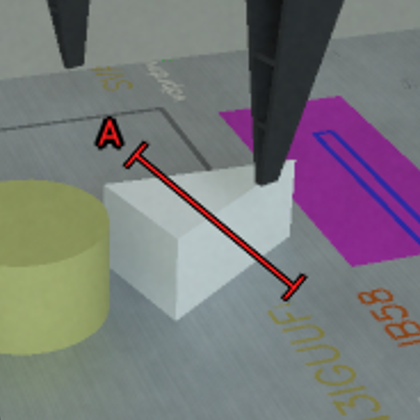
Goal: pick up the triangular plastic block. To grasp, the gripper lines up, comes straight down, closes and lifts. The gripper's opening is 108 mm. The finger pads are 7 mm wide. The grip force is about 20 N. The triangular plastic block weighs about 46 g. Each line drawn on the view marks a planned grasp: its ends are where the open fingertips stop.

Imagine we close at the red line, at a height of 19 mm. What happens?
It's held firmly, and lifts cleanly.
